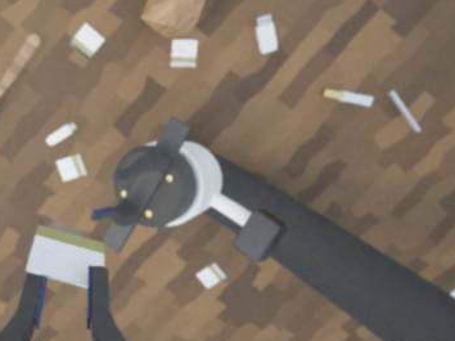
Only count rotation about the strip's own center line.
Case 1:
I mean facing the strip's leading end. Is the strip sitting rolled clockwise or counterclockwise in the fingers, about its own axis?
counterclockwise
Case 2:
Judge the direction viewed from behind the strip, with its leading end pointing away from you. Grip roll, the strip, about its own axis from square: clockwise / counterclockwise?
clockwise
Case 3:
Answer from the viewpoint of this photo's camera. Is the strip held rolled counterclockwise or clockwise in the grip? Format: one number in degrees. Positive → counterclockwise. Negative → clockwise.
-18
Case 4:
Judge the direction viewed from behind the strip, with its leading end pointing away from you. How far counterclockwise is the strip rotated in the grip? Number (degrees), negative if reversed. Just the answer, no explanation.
-18
